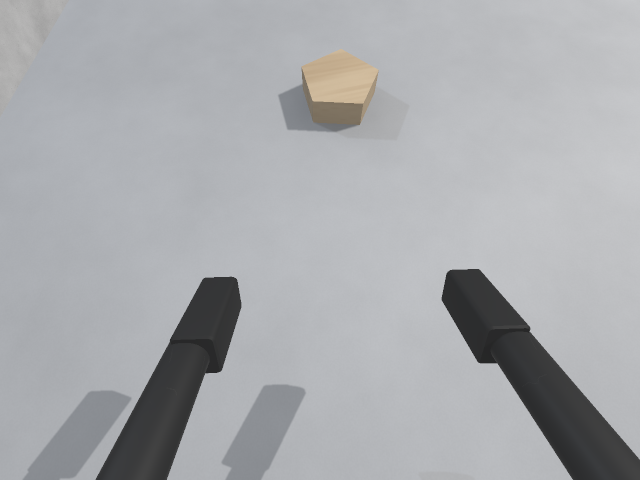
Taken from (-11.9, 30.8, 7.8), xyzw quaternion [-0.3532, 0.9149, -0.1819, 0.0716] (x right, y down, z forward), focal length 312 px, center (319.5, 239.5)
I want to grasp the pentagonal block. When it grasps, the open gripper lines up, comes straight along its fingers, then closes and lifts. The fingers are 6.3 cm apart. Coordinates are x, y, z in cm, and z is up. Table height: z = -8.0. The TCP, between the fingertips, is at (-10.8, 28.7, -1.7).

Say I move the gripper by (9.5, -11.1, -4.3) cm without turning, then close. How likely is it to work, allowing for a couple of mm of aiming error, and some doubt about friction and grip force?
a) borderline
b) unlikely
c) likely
a

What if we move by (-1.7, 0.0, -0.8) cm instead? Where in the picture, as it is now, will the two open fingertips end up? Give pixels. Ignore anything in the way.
(281, 332) and (477, 326)

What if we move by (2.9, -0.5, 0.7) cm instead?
(185, 214) and (384, 208)
